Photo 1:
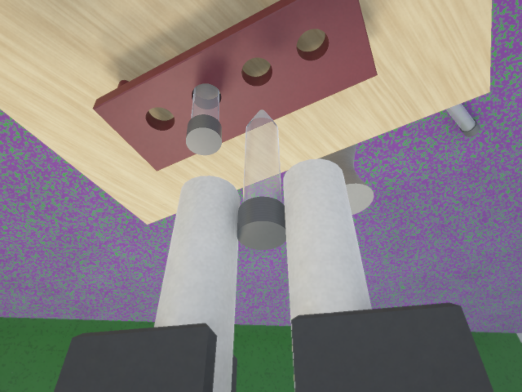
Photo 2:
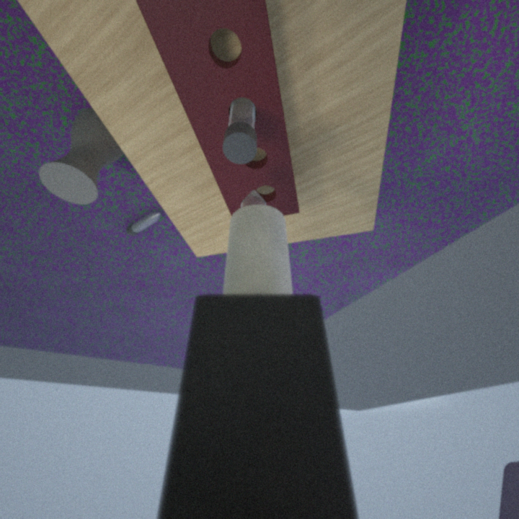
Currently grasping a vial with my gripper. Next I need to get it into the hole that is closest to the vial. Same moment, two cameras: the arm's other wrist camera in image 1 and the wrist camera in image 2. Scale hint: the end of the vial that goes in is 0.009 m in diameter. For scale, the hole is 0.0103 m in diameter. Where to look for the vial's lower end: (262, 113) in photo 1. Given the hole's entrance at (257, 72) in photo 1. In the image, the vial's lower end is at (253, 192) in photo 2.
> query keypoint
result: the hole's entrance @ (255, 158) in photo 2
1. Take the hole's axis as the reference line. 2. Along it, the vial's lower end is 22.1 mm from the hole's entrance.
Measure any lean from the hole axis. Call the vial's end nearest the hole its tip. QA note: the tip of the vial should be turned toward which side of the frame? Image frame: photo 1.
Left
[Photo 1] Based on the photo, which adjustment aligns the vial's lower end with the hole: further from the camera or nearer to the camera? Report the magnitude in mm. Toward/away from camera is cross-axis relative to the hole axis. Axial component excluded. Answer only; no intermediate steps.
0.4 mm nearer
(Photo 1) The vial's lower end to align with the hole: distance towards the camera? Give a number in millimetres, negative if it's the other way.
+0.4
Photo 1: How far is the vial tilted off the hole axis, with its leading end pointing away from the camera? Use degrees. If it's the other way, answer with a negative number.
-0.2
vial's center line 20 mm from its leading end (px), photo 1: (262, 160)
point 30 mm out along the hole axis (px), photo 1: (263, 128)
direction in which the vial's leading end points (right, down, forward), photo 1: [0.00, -0.76, 0.65]
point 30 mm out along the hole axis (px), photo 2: (254, 207)
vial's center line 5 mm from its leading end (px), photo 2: (253, 200)
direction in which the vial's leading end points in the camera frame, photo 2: [0.00, -0.76, 0.65]
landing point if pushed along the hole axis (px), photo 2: (254, 158)
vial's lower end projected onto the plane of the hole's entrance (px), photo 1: (257, 73)
